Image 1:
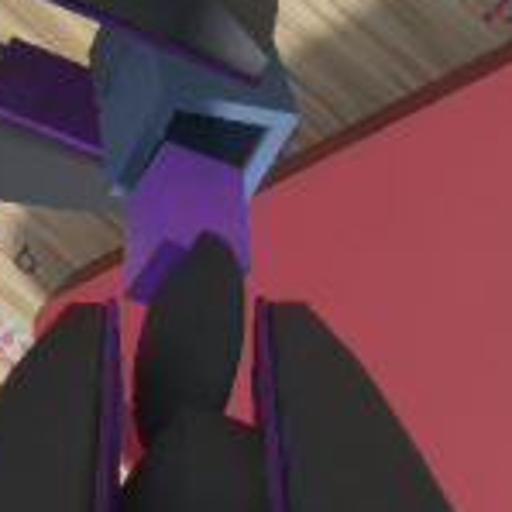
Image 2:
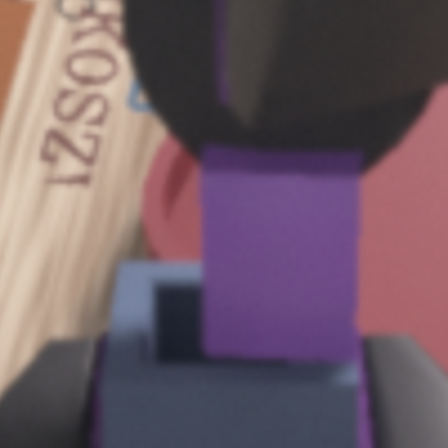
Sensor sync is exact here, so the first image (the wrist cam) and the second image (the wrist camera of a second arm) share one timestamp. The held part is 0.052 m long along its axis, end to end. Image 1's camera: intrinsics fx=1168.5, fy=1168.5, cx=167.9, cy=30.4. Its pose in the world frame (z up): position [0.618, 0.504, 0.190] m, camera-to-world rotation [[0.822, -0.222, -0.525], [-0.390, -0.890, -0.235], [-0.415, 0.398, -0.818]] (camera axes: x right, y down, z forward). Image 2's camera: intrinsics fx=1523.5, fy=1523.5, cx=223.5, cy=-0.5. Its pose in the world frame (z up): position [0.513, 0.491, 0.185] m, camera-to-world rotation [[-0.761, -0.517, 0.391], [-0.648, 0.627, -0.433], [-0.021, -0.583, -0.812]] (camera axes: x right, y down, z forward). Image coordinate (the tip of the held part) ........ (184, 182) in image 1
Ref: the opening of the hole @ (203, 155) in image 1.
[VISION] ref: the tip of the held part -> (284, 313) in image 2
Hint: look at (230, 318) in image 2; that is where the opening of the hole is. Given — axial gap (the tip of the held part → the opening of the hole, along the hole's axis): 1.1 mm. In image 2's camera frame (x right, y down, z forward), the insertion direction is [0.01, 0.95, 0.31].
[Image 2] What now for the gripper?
Tilt the held part's rear end 10° further from the camera, pivoting on its tip. Twist it 5° anticlockwise, as seen from its rear end. Move the held part 4.0 mm to the left and 1.1 mm further from the camera. Then guide it straight in.
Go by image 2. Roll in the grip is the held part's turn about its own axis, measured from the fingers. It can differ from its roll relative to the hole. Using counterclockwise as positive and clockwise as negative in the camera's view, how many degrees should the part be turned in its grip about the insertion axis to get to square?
+28°
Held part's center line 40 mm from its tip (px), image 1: (188, 483)
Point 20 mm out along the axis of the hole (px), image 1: (237, 290)
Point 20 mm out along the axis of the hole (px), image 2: (227, 65)
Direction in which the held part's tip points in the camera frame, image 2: [0.02, 0.89, 0.46]
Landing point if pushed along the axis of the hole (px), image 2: (284, 325)
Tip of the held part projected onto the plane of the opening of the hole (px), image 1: (182, 176)
